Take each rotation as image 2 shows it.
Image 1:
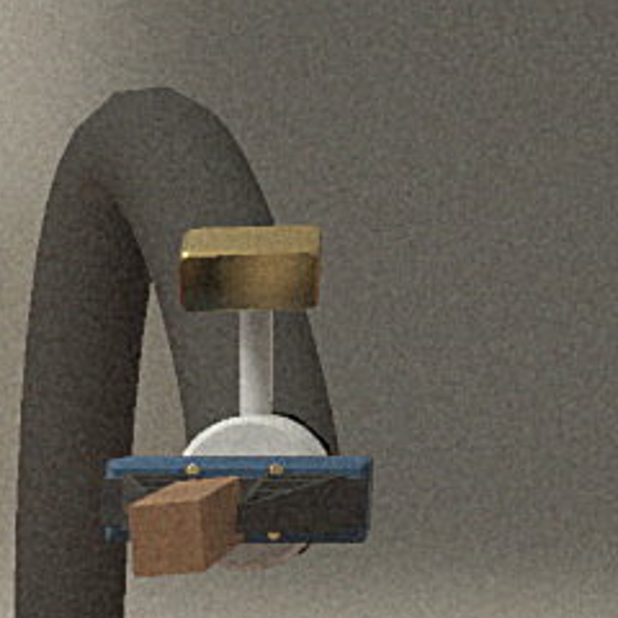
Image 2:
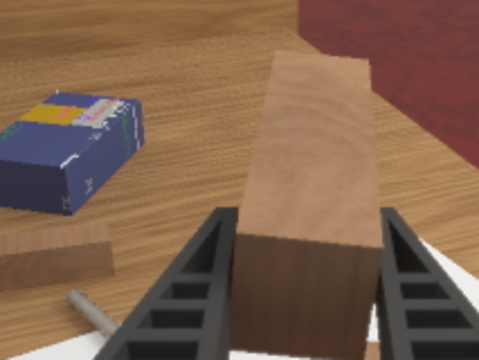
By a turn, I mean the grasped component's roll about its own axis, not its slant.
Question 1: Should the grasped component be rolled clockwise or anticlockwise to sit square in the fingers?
Anticlockwise
